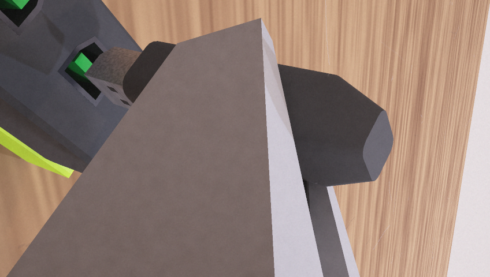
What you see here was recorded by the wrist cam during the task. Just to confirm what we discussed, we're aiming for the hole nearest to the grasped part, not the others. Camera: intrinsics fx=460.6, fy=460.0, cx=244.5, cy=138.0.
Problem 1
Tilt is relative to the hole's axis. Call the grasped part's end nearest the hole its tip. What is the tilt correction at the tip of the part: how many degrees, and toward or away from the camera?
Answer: 2° toward the camera
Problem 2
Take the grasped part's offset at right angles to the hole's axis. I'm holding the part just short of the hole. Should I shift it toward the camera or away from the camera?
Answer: I should shift it away from the camera.
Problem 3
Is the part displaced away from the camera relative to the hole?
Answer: No
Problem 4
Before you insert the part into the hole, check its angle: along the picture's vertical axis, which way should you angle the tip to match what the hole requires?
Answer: Down
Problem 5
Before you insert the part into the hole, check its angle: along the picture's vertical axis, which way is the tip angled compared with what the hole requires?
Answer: Up
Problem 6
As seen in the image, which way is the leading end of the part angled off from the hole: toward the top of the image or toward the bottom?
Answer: top
